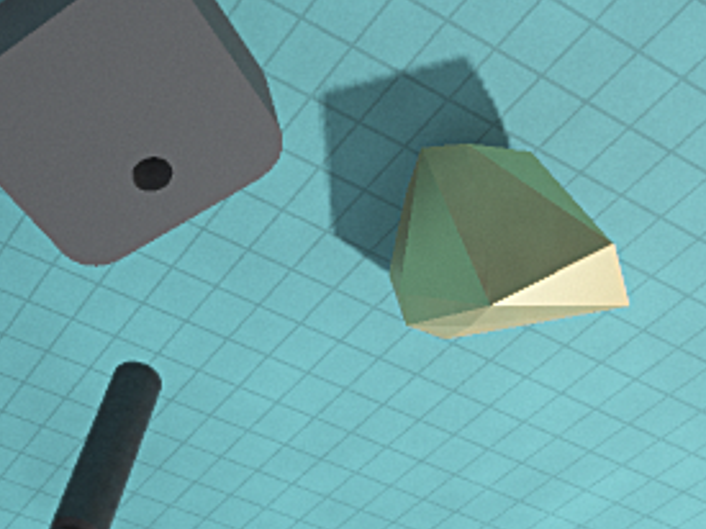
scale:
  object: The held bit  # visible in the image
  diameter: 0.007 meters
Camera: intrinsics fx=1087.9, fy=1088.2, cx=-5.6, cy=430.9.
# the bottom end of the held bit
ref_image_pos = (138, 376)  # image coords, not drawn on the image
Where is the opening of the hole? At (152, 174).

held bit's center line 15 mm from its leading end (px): (109, 451)
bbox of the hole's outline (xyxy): [131, 156, 172, 191]
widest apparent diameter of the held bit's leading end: 40 px
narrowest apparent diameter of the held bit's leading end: 29 px
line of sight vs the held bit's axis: 44.3°
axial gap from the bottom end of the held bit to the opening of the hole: 66 mm
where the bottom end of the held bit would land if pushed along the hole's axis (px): (113, 118)
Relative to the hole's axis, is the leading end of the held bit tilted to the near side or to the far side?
far side
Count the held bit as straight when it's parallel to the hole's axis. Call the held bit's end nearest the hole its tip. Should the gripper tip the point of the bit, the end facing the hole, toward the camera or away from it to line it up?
Toward the camera
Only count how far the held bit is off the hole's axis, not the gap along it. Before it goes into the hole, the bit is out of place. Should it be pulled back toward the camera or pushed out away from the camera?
Pushed out
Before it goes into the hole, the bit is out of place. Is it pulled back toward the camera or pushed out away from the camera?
Pulled back
